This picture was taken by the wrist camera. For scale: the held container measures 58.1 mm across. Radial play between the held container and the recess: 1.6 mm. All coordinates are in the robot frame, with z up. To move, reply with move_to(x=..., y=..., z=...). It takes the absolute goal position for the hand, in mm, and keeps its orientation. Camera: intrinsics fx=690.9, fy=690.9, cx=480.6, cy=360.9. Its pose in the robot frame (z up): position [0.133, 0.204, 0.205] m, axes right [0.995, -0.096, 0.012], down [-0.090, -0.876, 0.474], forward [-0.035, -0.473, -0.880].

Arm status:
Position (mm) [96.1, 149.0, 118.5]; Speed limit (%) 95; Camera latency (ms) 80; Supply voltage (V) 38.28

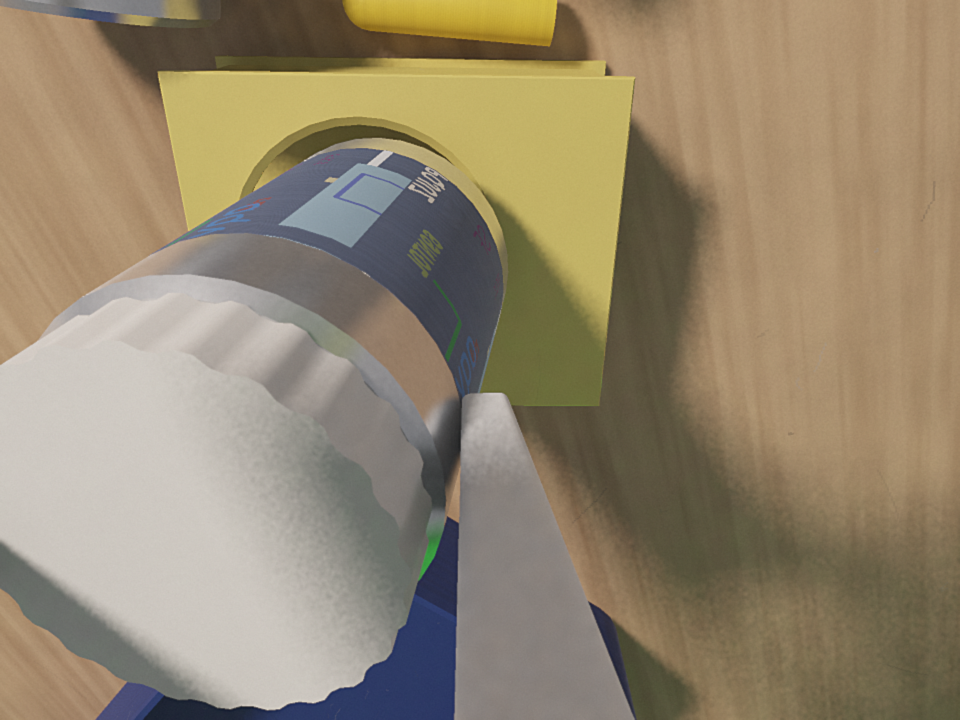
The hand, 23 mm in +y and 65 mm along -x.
move_to(x=31.1, y=172.0, z=118.5)

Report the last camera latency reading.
80 ms
